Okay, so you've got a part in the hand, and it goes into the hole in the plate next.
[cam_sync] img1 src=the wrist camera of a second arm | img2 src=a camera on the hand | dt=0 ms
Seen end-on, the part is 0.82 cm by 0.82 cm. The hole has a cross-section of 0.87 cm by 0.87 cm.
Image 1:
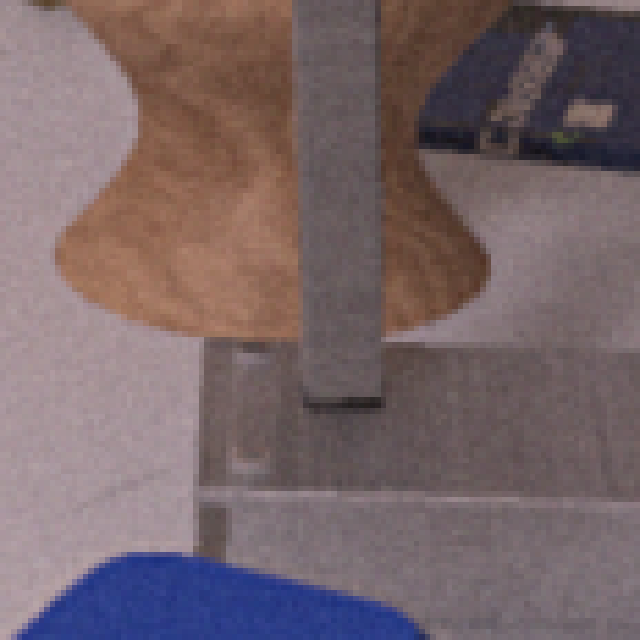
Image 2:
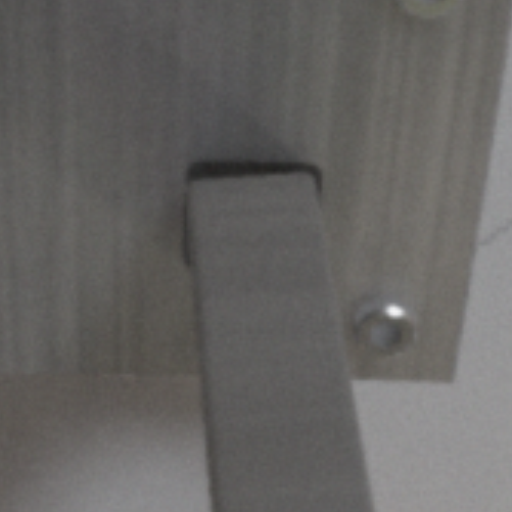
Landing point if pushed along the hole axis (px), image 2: [251, 217]
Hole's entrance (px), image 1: [342, 393]
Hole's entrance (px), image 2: [251, 217]
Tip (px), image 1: [343, 381]
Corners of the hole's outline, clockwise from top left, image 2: [185, 159], [323, 163], [313, 273], [182, 269]
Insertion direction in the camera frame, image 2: [-0.06, -0.74, 0.67]
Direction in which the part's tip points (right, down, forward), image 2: [-0.12, -0.74, 0.67]
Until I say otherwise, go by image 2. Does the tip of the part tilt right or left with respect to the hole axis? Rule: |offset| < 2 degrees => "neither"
Left
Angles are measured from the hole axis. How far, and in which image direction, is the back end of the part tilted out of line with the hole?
3.3° to the right
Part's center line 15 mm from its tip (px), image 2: [270, 377]
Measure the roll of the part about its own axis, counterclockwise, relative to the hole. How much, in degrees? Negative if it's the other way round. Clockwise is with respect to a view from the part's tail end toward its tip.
4.5
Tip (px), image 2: [251, 229]
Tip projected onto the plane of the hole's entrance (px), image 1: [342, 392]
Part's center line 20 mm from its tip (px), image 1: [339, 204]
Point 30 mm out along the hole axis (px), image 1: [354, 124]
